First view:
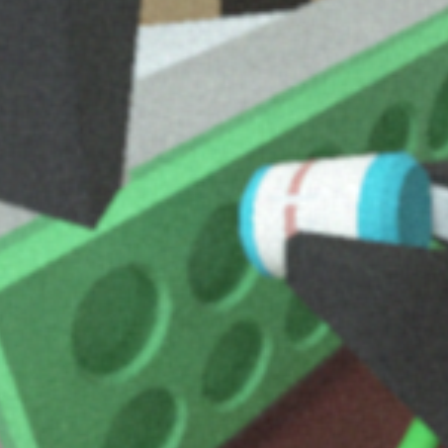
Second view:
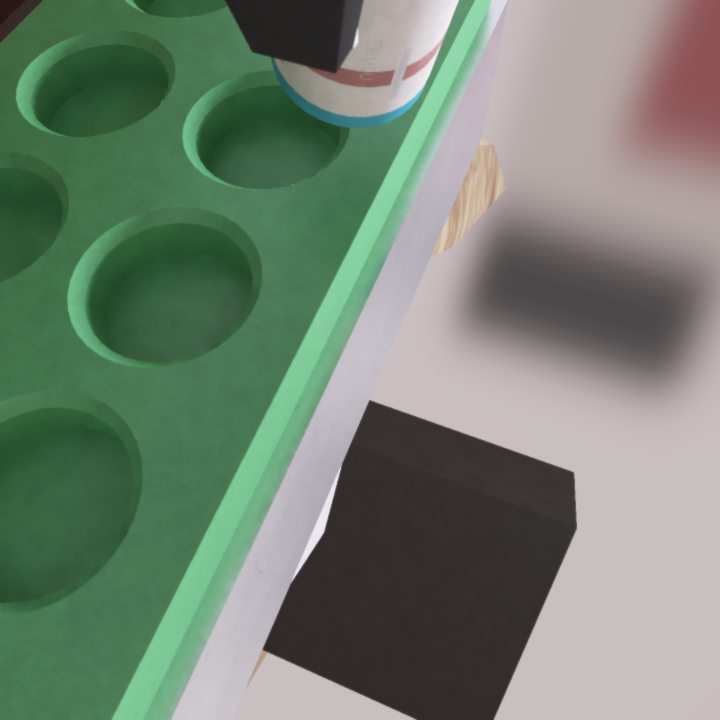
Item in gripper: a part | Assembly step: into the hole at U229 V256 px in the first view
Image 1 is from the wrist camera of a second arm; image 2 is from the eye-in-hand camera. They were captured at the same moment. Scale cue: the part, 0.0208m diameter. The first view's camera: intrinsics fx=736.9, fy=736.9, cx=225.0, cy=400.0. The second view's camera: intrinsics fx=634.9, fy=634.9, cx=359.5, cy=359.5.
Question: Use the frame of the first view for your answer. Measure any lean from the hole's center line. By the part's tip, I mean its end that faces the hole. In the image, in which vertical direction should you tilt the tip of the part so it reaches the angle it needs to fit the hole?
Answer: Up

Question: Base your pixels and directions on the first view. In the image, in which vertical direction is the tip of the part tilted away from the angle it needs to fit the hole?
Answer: Down

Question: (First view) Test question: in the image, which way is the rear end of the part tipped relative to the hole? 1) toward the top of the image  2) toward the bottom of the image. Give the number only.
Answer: 1

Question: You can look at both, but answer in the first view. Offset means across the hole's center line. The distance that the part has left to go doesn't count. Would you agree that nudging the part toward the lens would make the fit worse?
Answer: Yes

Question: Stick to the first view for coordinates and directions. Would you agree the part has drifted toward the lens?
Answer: Yes

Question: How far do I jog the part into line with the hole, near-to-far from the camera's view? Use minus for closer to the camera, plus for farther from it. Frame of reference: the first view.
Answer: +10.3 mm

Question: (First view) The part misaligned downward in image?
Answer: No
